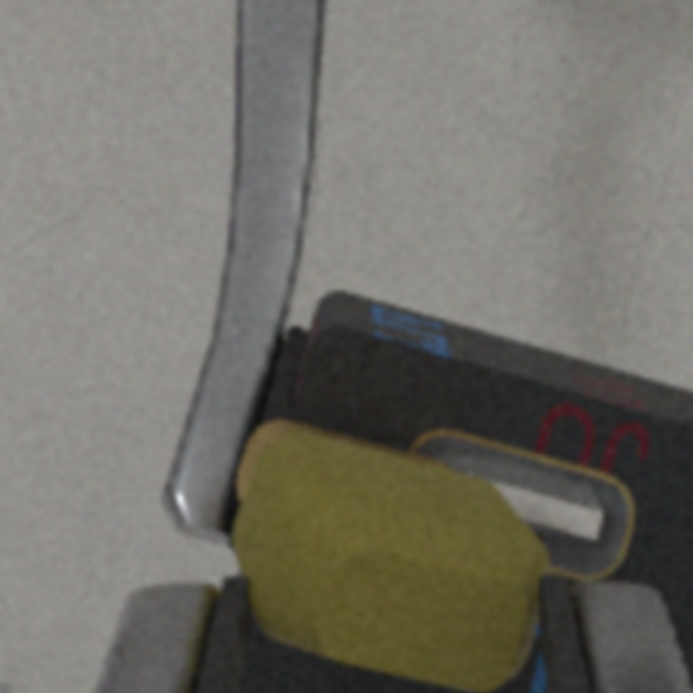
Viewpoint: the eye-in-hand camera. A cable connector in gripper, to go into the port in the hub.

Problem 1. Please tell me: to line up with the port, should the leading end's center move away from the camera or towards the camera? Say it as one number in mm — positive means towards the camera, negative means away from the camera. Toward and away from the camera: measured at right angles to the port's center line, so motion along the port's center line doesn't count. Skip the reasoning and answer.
-5.3

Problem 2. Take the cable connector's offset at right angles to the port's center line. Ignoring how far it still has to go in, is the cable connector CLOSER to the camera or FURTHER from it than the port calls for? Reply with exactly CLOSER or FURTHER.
CLOSER

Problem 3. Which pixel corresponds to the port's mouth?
(515, 504)

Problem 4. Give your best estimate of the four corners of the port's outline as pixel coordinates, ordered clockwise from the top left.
(419, 426), (637, 488), (612, 583), (392, 521)

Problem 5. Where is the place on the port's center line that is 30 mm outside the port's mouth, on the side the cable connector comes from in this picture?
(561, 645)

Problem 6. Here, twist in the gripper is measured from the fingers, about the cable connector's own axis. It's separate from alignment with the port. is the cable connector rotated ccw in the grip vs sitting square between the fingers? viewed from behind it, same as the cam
no

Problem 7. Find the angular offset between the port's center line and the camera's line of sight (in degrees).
18

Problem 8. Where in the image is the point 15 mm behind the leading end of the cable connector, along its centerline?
(388, 555)

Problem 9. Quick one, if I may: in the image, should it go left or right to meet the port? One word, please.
right

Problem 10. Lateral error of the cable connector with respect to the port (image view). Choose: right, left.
Left

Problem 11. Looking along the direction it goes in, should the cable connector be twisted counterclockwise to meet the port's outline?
Yes.

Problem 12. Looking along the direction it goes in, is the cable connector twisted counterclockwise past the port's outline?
No.

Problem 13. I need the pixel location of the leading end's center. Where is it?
(350, 485)

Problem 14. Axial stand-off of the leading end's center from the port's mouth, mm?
3.0 mm

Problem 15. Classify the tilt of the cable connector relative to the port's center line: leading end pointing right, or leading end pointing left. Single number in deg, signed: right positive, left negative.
-10

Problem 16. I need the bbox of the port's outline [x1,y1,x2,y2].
[392, 426, 637, 583]

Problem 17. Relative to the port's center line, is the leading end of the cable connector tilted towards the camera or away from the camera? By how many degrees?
5° towards

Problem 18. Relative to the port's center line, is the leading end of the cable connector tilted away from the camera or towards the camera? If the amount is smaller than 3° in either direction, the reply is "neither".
towards

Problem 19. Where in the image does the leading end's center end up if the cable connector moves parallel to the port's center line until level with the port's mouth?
(350, 475)
